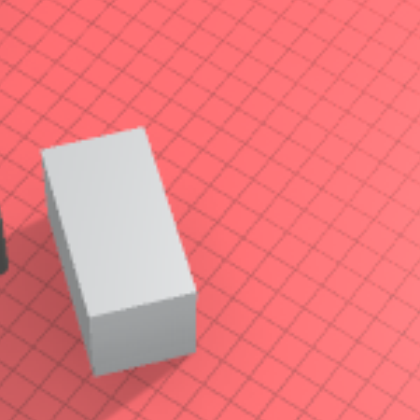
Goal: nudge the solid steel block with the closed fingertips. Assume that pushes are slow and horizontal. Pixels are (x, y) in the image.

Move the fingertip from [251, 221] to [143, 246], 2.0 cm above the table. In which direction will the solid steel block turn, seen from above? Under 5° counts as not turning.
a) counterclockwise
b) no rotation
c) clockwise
b
